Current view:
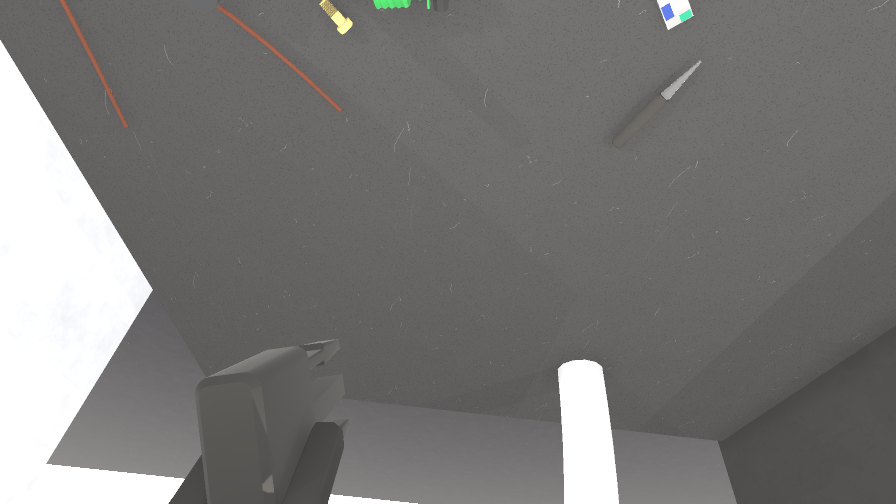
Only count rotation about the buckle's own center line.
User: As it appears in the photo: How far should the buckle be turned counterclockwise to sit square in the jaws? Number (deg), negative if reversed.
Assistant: -7.5
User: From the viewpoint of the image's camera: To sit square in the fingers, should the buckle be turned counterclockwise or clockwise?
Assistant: clockwise
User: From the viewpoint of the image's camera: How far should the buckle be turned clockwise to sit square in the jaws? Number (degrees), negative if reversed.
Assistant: 7.5
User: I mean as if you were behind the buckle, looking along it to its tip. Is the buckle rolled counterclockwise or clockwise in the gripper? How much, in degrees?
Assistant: counterclockwise, 7.5°
